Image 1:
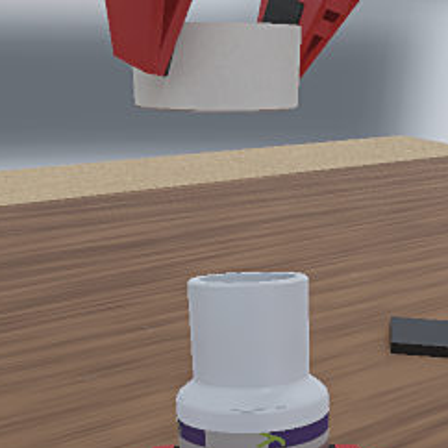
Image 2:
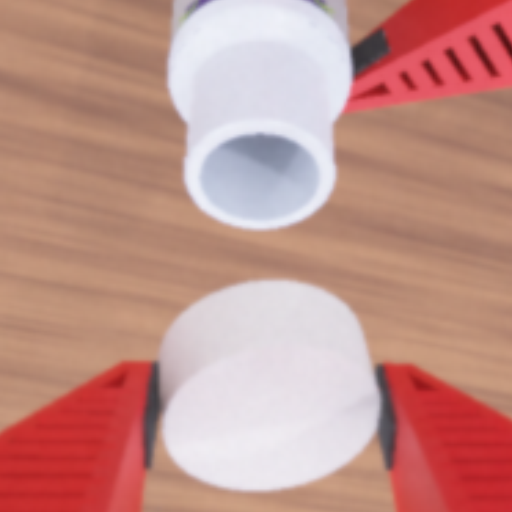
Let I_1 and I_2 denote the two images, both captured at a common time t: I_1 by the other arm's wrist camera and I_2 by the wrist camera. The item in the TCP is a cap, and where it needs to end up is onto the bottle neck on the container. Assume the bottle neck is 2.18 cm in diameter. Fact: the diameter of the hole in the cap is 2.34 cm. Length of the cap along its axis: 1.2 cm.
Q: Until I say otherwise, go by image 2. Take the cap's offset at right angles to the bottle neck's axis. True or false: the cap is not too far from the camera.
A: False

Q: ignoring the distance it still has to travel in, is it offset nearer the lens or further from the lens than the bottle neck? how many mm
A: further from the lens, 5.0 mm

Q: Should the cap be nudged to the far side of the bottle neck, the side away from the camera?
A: No

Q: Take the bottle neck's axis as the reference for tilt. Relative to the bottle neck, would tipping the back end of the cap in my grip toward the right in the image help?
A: No

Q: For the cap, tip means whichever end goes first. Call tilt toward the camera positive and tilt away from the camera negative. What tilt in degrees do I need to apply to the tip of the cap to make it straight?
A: +8°

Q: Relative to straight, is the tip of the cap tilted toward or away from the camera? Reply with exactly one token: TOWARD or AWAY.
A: AWAY
